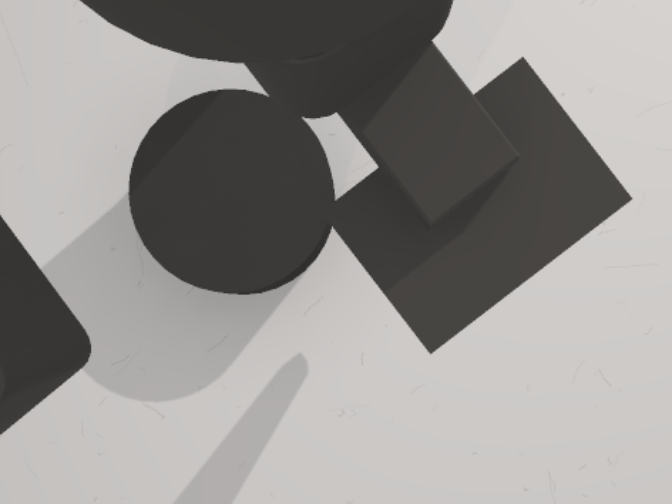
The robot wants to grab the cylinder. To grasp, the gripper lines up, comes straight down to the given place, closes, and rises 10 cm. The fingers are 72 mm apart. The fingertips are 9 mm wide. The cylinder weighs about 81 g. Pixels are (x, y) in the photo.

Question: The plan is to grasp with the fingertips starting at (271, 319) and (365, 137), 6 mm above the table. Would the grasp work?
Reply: No
